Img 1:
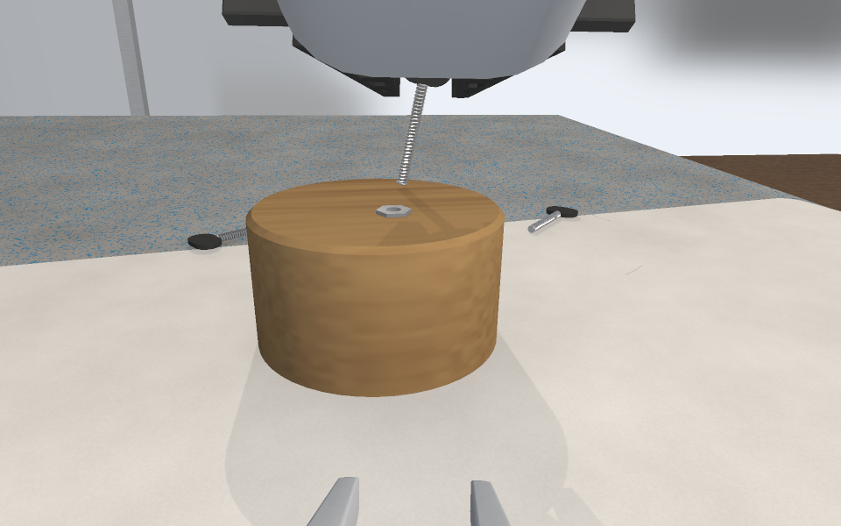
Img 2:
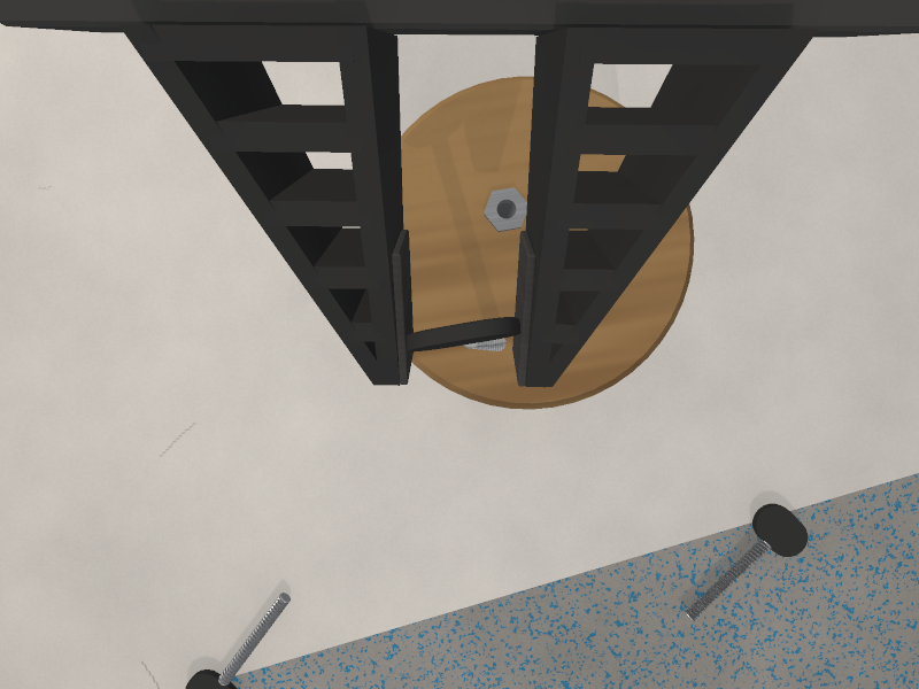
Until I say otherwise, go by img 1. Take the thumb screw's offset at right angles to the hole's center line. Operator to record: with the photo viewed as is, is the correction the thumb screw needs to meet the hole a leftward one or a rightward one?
Leftward
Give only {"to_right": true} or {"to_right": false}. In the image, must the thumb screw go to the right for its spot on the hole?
{"to_right": false}
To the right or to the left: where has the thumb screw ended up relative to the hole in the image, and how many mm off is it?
To the right, 3 mm
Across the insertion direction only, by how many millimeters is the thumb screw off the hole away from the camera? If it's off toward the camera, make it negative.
+31 mm
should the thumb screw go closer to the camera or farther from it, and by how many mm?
closer to the camera, 31 mm
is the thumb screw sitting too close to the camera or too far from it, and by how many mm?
too far from the camera, 31 mm
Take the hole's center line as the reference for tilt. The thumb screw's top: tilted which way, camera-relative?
Toward the camera.
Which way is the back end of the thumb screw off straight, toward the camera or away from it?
Toward the camera, by 3°.
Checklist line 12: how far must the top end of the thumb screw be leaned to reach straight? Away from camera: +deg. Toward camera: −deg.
3°
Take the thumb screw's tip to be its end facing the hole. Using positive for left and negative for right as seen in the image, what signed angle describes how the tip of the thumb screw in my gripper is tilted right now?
12°
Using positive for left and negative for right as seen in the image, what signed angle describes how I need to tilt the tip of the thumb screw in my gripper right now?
-12°
